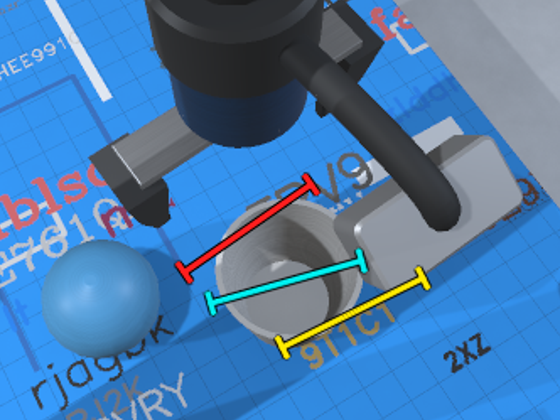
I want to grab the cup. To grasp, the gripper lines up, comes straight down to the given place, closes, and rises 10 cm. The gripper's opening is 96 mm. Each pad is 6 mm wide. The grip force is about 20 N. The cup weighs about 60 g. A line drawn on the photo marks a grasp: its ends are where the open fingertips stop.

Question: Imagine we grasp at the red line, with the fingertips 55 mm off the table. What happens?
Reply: It slips out as the fingers close.
